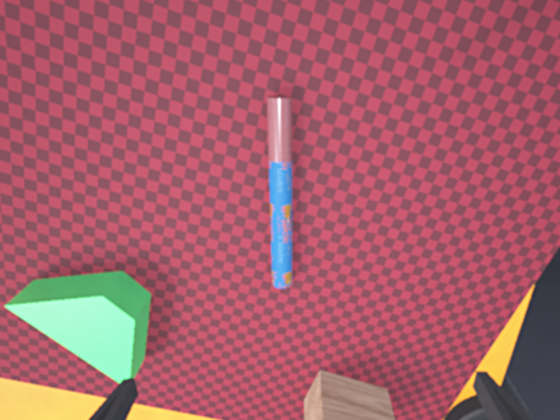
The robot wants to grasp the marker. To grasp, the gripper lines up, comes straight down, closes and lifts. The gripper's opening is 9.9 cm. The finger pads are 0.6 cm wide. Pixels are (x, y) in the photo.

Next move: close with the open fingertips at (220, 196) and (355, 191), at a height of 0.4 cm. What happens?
It's held firmly, and lifts cleanly.
